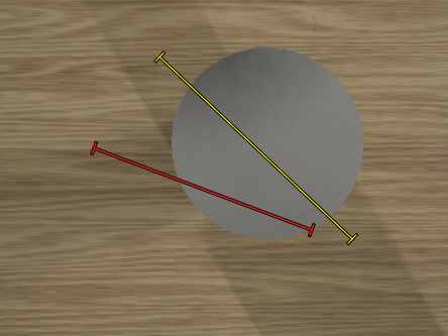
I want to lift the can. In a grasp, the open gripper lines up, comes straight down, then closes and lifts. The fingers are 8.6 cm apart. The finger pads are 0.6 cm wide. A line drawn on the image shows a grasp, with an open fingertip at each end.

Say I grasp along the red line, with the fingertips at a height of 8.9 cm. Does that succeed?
No.
